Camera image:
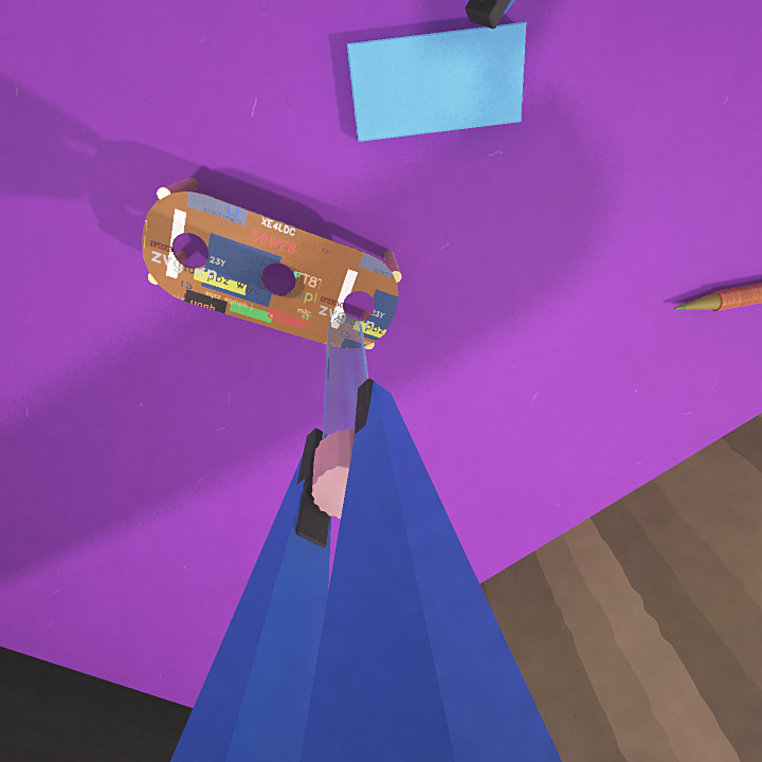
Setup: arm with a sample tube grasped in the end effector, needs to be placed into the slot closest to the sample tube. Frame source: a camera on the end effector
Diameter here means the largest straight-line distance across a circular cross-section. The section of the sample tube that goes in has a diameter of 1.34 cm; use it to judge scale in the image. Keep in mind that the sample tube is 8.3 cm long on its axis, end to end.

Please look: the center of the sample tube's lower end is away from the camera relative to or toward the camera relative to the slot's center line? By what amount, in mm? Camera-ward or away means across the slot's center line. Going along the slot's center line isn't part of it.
toward, 0.5 mm
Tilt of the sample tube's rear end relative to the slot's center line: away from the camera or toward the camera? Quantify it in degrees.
away, 1 degree
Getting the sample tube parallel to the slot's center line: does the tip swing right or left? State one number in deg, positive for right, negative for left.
1
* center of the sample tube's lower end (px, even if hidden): (345, 330)
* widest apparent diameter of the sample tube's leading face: 32 px
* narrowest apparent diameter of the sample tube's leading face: 29 px
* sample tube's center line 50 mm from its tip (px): (347, 406)
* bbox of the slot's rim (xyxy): [342, 290, 374, 321]
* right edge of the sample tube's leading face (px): (360, 330)
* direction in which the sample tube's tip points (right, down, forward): [-0.09, -0.52, 0.85]
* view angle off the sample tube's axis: 25 degrees
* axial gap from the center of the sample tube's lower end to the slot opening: 26.6 mm
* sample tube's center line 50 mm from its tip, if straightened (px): (344, 404)
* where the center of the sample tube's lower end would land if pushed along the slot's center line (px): (345, 305)
